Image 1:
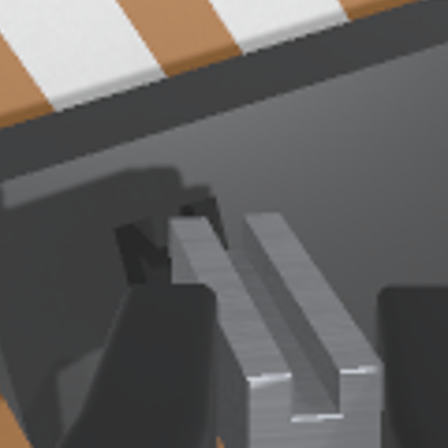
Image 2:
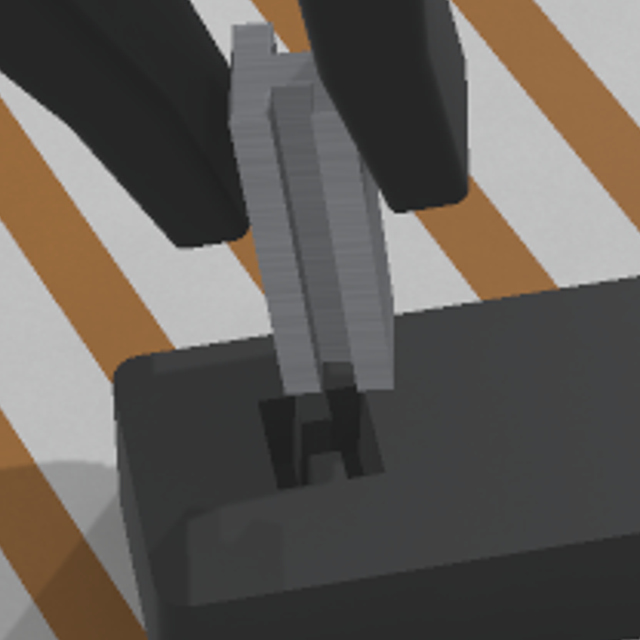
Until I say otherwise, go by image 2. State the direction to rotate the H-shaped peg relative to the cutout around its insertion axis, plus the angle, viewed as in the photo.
counterclockwise, 13°
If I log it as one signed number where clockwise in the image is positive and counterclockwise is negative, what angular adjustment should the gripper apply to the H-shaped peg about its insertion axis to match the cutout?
-13°
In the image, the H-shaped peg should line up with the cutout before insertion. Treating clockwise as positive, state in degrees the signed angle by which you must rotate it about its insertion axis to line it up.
-13°
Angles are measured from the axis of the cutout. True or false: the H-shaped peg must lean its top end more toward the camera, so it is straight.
False
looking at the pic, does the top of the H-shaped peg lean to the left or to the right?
left
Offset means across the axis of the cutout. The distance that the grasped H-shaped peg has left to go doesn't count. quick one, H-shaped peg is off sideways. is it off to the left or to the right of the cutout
to the right
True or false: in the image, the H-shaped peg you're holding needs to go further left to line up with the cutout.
True
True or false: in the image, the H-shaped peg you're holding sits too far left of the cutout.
False
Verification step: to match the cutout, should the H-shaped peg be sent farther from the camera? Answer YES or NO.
NO
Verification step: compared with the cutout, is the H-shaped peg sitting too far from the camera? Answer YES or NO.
YES
